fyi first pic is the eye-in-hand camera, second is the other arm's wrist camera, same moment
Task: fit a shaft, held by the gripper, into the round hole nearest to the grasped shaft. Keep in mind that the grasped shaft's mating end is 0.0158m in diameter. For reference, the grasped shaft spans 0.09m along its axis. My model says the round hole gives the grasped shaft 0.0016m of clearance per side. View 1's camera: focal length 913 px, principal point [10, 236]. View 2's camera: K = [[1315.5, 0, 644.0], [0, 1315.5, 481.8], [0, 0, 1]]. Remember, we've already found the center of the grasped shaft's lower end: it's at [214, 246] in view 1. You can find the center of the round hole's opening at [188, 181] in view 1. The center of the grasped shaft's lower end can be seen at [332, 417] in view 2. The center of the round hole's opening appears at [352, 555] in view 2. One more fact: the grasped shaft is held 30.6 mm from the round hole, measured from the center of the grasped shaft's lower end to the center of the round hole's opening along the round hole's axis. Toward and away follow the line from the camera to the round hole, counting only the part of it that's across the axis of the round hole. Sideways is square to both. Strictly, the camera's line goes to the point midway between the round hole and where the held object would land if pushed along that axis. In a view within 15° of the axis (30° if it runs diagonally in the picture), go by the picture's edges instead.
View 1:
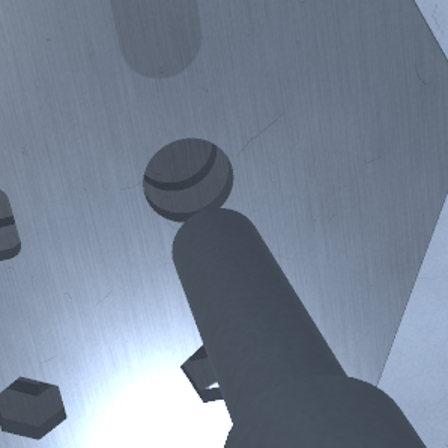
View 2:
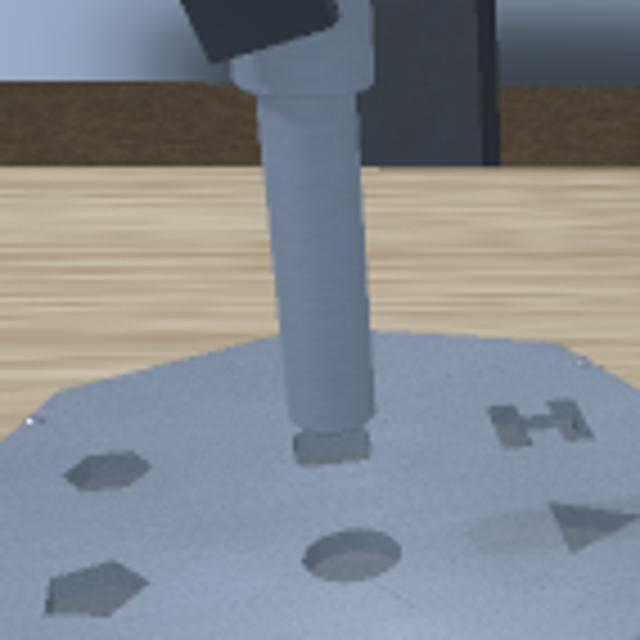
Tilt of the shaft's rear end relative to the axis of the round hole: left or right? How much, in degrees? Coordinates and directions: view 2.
1 deg right
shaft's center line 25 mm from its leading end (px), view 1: [246, 311]
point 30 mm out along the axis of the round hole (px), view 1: [214, 240]
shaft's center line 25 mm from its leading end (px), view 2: [322, 290]
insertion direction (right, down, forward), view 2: [-0.02, 0.86, 0.50]
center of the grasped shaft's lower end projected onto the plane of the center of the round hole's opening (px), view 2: [347, 555]
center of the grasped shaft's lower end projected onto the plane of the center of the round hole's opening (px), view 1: [187, 185]
